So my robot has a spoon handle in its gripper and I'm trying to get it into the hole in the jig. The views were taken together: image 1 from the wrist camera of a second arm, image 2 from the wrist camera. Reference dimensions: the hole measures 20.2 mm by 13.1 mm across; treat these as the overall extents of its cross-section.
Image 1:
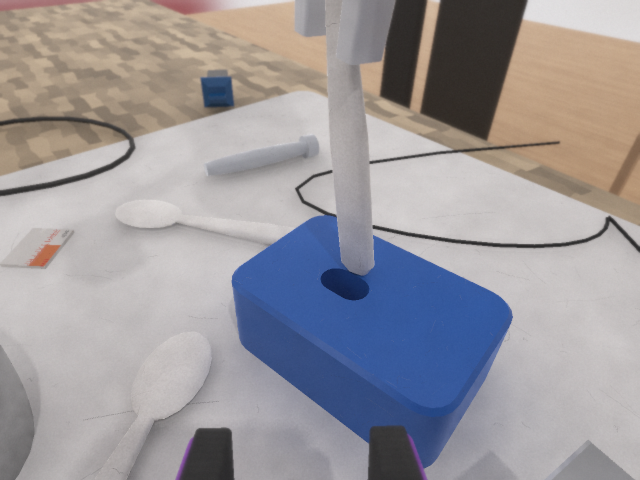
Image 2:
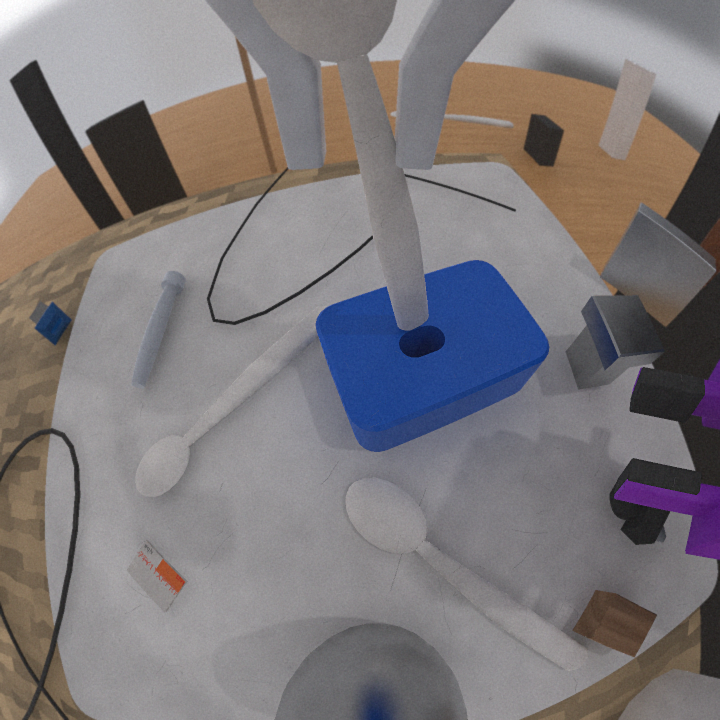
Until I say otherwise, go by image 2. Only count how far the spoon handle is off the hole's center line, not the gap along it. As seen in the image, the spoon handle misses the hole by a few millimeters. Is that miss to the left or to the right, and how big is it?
To the left, 5 mm

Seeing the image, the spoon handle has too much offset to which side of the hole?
The left

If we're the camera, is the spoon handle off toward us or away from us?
away from us

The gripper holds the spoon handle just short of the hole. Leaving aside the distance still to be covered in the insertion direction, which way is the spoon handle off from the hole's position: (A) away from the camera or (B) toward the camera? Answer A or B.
A

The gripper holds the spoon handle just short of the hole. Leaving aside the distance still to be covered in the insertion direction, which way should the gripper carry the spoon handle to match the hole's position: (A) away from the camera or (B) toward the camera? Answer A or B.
B

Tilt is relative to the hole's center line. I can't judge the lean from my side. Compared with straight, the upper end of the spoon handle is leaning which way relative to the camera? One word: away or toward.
toward

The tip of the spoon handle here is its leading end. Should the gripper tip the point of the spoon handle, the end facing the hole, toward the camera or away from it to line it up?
Toward the camera

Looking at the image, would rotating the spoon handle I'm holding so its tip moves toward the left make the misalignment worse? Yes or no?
No

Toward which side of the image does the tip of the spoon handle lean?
Right

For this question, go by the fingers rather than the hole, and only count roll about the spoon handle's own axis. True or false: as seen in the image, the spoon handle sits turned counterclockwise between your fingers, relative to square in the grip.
True

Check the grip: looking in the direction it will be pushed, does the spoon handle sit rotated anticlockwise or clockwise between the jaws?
It sits rotated anticlockwise between the jaws.
